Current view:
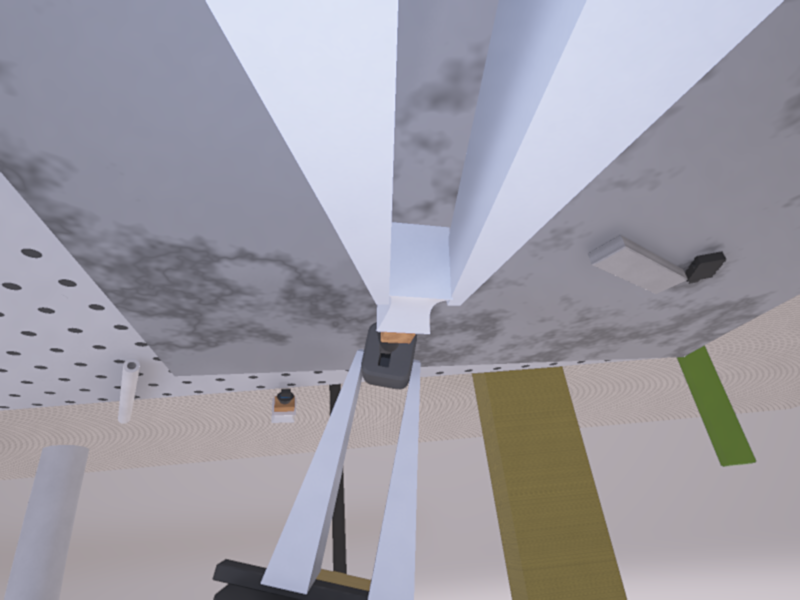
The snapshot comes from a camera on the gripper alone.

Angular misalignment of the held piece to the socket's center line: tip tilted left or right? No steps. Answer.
Left

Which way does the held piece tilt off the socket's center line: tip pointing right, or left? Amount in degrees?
7° left

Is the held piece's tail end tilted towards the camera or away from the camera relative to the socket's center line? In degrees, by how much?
1° towards

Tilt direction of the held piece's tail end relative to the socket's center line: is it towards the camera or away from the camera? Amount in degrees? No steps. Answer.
1° towards

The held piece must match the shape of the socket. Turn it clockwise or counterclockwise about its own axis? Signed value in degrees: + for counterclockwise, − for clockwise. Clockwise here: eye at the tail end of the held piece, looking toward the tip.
-10

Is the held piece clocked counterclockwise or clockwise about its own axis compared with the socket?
Counterclockwise

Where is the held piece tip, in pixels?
[384, 344]

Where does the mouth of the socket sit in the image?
[384, 357]

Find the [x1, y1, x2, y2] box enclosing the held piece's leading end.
[379, 334, 390, 353]

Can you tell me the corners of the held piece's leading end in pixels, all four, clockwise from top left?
[379, 334], [390, 334], [390, 353], [379, 353]

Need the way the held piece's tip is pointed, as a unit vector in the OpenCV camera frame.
[-0.16, 0.39, 0.91]

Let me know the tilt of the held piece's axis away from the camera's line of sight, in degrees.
19

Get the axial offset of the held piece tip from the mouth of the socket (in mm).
17.7

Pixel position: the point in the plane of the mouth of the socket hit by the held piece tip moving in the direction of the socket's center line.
[384, 357]
